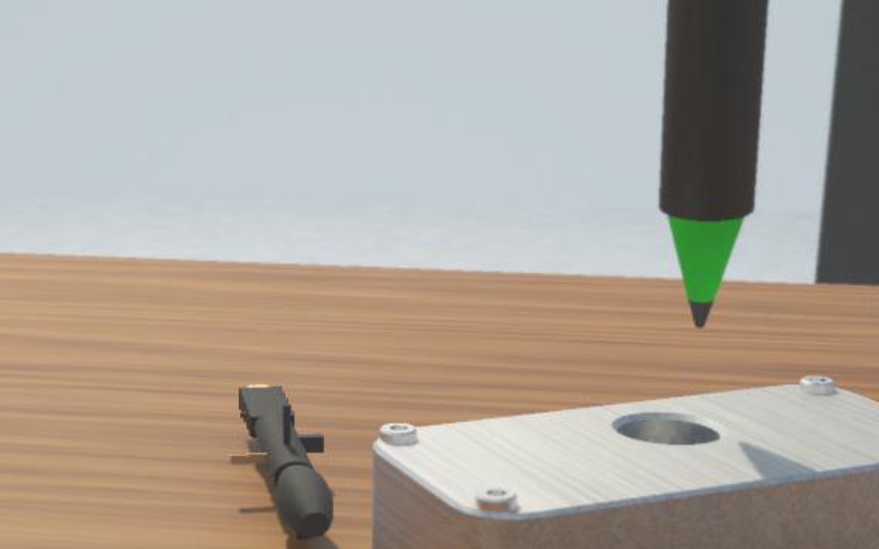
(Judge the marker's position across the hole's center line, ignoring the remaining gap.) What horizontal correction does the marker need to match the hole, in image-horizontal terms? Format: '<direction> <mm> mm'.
left 4 mm

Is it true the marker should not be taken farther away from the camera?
Yes

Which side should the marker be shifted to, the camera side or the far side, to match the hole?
The camera side, 8 mm.

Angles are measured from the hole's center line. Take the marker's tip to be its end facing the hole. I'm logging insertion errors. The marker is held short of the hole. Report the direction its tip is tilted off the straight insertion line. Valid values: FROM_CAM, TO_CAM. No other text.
FROM_CAM

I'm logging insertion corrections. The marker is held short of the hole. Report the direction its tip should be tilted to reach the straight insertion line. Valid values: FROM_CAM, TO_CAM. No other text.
TO_CAM
